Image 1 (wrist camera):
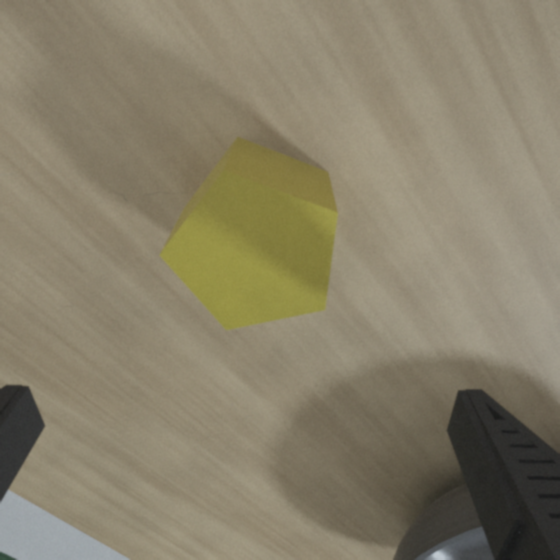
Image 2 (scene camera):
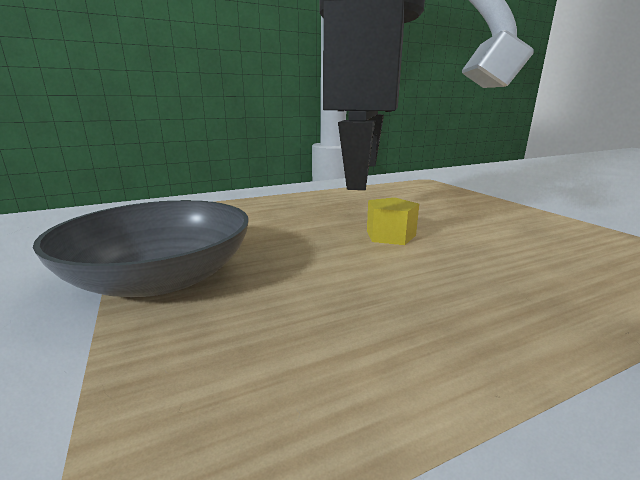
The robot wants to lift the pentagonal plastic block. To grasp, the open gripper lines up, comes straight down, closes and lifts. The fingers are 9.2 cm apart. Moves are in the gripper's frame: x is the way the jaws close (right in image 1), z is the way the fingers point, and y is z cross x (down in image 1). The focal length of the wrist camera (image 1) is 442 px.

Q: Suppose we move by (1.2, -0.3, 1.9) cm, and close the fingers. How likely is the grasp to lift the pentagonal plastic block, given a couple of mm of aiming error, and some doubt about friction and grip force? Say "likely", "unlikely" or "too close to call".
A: unlikely
